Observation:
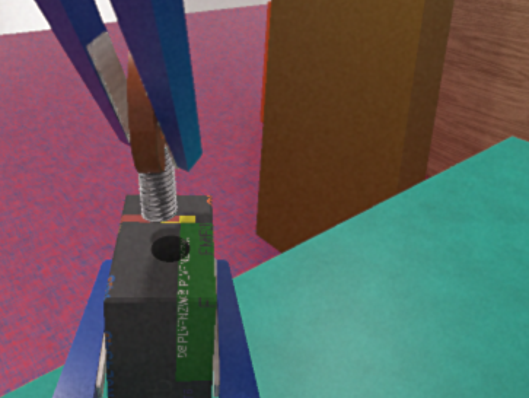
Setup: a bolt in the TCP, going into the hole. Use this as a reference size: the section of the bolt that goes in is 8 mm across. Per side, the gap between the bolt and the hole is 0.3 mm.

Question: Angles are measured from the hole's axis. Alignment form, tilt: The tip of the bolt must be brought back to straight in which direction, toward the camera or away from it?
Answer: The tip must be brought back 2° away from the camera.
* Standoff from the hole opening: 5.7 mm

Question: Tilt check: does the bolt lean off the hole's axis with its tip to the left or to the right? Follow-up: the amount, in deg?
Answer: Right, 4°

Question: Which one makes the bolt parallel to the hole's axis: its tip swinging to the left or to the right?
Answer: Left
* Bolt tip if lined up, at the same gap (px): [170, 226]
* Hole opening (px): [170, 248]

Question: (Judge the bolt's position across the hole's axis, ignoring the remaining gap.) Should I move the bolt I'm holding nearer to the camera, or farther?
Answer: I should move it nearer.

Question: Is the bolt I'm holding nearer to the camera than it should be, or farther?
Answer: It's farther than it should be.
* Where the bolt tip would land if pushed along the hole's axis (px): [159, 234]
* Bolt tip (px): [159, 213]
